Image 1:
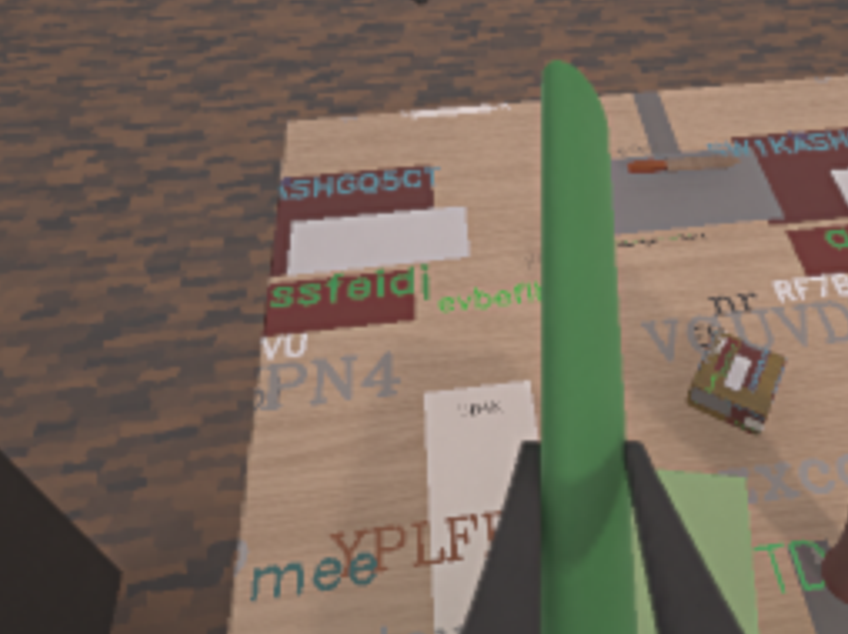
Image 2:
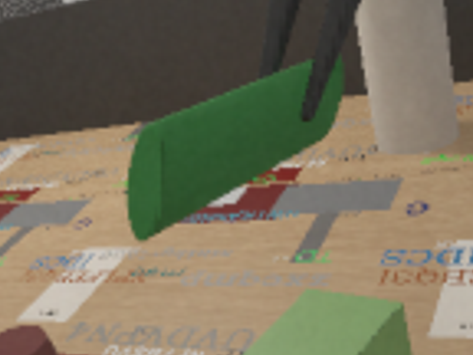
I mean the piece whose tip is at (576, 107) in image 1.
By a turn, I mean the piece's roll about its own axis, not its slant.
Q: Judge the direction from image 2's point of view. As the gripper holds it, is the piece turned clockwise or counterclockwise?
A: clockwise
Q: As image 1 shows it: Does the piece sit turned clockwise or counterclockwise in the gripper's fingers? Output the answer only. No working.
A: counterclockwise
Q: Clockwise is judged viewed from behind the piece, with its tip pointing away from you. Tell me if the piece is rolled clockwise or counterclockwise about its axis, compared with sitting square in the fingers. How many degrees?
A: counterclockwise, 19°
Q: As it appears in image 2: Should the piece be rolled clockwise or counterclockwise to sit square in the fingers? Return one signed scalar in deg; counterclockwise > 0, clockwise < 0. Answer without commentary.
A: 19
